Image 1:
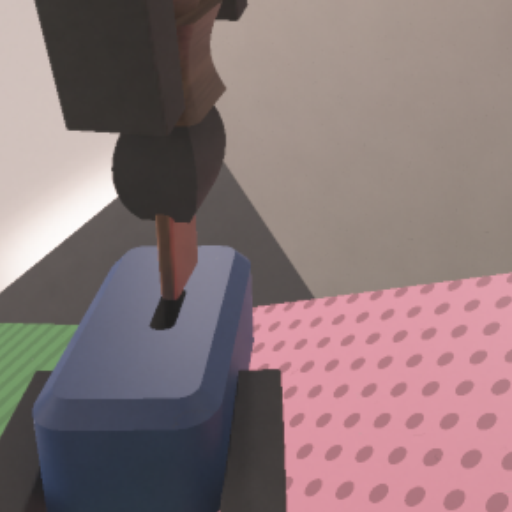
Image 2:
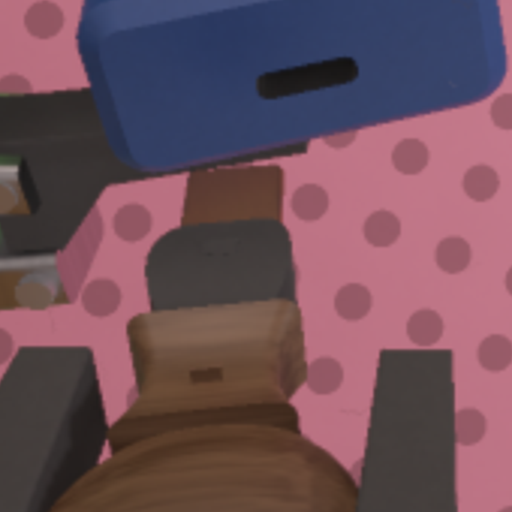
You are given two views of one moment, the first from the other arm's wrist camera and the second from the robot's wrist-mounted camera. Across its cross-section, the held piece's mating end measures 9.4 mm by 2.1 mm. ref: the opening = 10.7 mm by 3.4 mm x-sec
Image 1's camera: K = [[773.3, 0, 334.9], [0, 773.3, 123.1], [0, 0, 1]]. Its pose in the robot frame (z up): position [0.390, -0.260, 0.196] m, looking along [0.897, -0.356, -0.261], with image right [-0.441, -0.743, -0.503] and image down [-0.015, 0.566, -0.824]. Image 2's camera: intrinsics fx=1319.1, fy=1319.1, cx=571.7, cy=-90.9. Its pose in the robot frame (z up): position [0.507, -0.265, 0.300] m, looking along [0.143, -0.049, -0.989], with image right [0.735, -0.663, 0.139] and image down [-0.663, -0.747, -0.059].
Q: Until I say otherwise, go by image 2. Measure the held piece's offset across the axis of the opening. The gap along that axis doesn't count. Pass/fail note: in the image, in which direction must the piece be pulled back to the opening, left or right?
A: Right
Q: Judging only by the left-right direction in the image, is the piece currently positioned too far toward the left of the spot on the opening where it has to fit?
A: Yes
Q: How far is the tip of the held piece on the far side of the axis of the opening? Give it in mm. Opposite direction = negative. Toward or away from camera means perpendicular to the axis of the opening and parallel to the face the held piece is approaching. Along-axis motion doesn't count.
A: 5
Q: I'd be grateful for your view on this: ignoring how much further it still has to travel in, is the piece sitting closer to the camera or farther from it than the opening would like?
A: farther
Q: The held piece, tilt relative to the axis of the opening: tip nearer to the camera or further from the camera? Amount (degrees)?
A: Nearer, 2°
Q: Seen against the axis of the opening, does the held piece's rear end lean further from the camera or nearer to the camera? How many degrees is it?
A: Further, 2°
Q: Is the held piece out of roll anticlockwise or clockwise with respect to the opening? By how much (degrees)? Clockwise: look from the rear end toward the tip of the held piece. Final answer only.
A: Clockwise, 7°
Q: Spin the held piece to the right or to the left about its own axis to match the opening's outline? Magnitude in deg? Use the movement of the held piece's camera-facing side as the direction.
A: Left, 7°
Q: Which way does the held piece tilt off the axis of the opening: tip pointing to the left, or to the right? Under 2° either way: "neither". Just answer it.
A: Right
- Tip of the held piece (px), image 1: [180, 279]
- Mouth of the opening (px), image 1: [168, 308]
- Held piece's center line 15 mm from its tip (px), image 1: [173, 168]
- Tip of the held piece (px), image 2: [236, 175]
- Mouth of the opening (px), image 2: [307, 78]
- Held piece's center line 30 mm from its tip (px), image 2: [212, 417]
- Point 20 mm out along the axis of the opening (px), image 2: [317, 197]
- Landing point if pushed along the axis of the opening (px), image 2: [236, 123]
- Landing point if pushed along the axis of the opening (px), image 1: [185, 342]
